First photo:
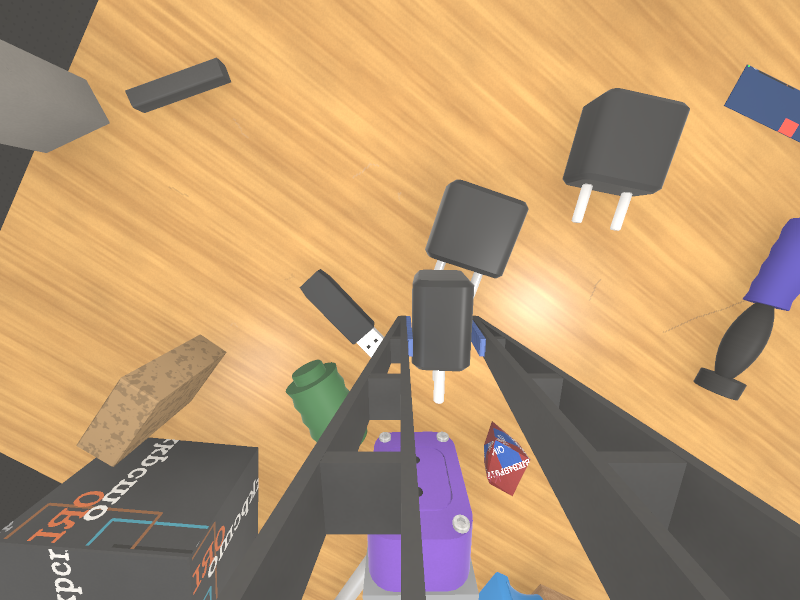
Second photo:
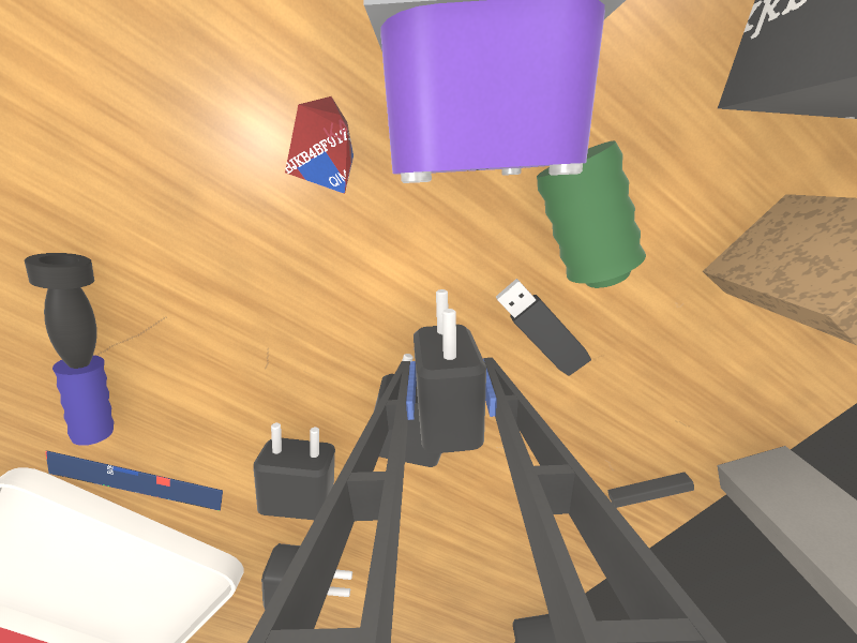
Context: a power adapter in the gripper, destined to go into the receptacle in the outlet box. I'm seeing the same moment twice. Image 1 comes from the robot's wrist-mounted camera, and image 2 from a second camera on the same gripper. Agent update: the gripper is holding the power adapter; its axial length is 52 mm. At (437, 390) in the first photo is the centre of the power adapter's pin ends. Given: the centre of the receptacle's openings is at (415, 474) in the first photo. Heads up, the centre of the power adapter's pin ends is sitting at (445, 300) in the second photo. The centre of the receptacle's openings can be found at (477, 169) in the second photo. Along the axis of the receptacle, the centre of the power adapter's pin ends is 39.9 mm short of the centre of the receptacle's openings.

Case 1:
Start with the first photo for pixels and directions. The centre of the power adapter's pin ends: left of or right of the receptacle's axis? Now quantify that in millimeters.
right, 9.4 mm
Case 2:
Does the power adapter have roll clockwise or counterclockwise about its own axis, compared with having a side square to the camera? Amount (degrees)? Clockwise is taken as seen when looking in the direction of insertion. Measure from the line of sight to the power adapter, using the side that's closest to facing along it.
counterclockwise, 3°
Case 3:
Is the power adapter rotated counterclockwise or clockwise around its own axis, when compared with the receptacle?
clockwise
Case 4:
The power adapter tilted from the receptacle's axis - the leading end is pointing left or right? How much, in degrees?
0°
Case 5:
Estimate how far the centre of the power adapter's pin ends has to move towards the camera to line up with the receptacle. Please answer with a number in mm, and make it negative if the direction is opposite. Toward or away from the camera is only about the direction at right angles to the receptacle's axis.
6.4
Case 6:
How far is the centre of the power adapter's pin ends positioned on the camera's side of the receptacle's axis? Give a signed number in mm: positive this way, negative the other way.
-6.4
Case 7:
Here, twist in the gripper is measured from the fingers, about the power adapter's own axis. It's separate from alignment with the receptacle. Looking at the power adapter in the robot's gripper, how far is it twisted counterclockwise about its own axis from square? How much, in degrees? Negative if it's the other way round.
-5
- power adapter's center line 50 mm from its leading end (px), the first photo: (441, 280)
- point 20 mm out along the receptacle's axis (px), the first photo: (415, 437)
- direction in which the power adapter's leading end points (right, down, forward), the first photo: [0.00, 0.98, 0.21]
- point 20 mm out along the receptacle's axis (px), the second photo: (477, 242)
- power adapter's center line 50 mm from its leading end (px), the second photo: (448, 416)
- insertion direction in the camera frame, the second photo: [-0.05, -0.92, -0.40]
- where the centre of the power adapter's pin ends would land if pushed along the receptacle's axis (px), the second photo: (441, 172)
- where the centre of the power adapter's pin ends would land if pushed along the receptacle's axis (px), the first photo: (435, 465)
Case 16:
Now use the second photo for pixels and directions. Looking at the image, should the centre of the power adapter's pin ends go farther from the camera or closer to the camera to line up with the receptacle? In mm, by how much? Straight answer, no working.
closer, 4.6 mm
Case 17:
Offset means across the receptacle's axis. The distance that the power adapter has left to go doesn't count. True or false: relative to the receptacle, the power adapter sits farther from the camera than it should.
True
